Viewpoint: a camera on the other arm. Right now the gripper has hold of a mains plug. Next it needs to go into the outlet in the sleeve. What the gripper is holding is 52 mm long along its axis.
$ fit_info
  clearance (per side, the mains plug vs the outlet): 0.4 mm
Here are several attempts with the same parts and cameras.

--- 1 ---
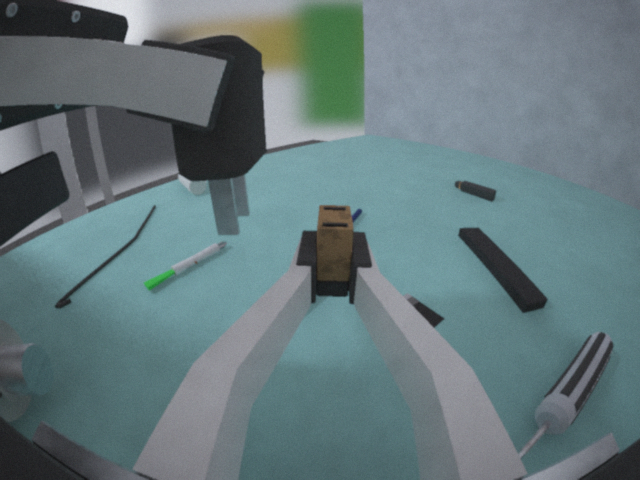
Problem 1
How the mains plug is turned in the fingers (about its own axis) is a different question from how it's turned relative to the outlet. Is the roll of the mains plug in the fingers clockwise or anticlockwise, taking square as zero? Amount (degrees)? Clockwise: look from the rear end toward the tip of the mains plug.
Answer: 1° clockwise

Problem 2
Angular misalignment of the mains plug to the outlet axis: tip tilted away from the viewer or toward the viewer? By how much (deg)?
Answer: 0°

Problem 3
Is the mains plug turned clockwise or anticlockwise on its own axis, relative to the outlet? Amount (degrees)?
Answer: 2° anticlockwise
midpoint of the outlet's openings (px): x=335, y=216
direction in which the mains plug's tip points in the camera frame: [0.01, 0.87, 0.49]

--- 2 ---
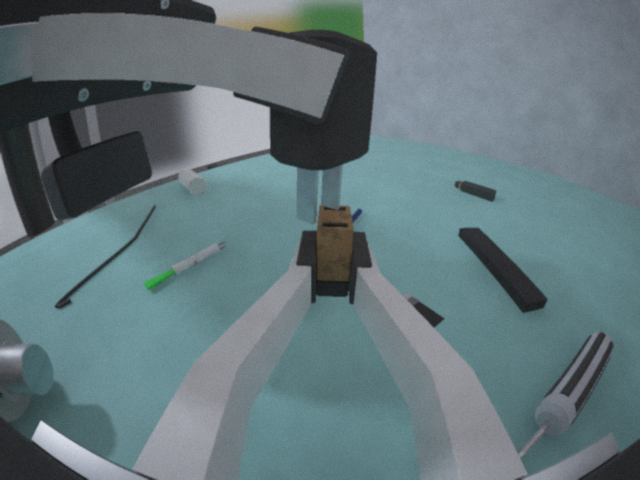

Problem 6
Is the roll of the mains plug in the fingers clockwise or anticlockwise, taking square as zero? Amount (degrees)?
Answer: 21° clockwise

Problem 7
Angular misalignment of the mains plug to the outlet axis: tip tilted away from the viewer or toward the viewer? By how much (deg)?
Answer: 2° away

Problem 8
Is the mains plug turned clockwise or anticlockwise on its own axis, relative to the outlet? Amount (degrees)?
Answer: 33° clockwise
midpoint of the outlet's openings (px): x=335, y=216
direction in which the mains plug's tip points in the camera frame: [-0.05, 0.85, 0.53]

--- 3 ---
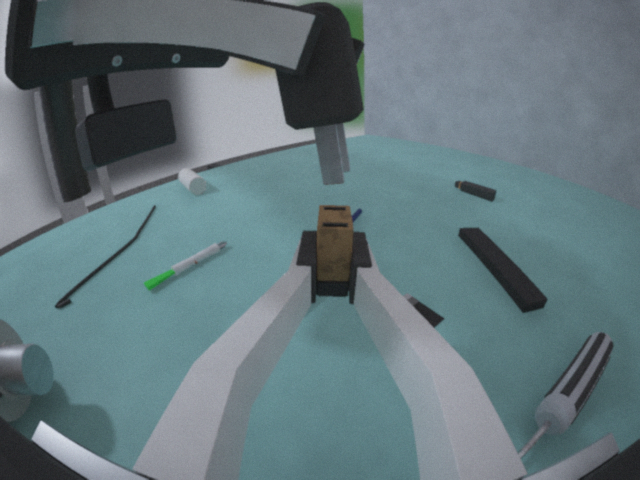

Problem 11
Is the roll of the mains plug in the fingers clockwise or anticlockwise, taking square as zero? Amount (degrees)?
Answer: 9° anticlockwise

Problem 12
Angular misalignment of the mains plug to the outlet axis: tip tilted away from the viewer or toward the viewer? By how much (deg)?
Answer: 1° toward

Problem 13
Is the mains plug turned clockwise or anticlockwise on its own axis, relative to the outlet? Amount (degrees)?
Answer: 12° clockwise
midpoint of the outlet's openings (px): x=335, y=216
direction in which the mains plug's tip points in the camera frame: [0.17, 0.87, 0.47]

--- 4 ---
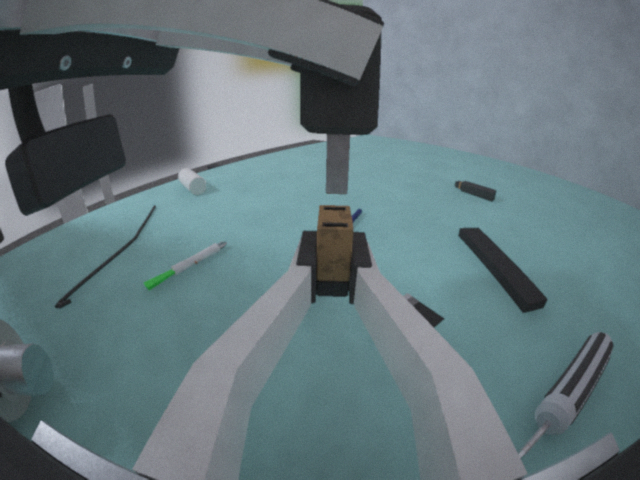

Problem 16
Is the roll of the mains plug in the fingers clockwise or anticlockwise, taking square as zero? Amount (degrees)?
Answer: 0°

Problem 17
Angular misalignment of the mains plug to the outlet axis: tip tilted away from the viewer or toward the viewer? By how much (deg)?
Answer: 0°

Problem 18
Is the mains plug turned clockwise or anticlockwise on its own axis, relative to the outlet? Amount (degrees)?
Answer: 0°
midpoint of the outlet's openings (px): x=335, y=216
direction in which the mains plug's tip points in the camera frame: [-0.01, 0.87, 0.50]

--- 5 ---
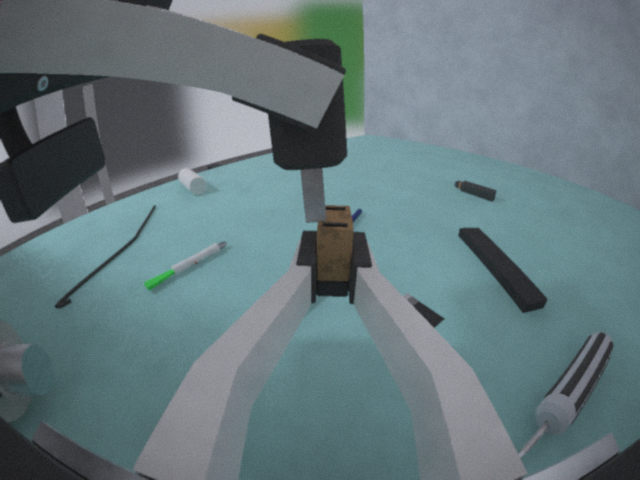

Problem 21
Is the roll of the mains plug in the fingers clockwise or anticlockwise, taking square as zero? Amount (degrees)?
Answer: 1° anticlockwise

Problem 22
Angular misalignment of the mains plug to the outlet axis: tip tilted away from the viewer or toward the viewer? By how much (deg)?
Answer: 1° toward

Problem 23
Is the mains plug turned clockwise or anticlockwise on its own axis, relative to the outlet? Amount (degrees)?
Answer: 3° anticlockwise
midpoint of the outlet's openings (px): x=335, y=216
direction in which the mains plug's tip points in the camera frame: [0.07, 0.87, 0.49]

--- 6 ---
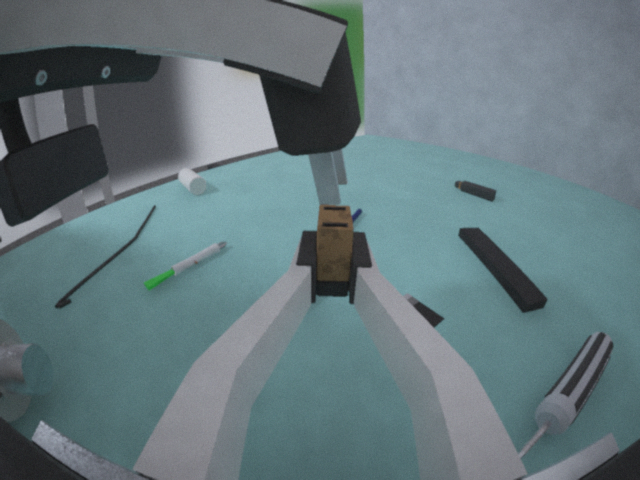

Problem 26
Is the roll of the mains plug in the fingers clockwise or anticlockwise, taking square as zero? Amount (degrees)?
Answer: 13° clockwise

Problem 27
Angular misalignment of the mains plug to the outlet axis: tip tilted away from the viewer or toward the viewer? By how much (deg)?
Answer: 8° away

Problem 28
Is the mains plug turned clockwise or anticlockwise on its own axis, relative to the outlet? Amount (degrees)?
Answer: 12° clockwise
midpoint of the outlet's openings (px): x=335, y=216
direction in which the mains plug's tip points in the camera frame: [0.19, 0.79, 0.59]

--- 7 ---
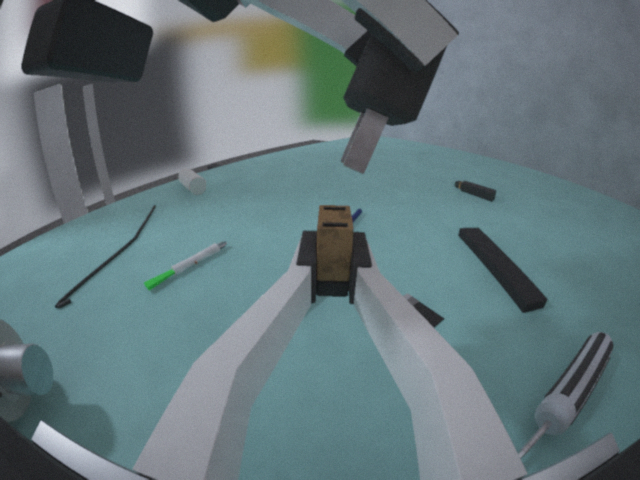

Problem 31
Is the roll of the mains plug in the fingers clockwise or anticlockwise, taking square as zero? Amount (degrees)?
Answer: 0°

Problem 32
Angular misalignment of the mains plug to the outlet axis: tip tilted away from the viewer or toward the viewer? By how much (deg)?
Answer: 10° toward

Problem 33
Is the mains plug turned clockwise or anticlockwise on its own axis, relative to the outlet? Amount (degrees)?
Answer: 0°
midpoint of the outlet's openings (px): x=335, y=216
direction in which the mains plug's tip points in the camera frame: [-0.37, 0.86, 0.34]

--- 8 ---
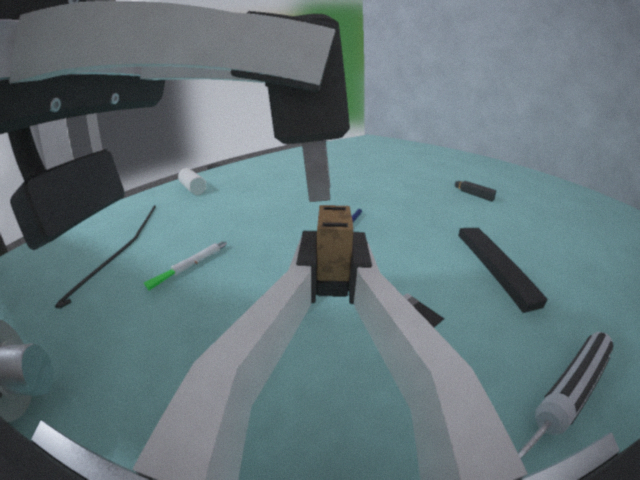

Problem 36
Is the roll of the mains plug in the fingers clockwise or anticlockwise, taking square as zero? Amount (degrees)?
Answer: 0°

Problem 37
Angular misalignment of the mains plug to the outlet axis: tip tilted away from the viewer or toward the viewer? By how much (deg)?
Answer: 3° toward

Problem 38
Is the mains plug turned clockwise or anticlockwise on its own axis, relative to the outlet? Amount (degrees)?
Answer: 0°
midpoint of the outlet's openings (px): x=335, y=216
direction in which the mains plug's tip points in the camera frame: [0.10, 0.89, 0.45]
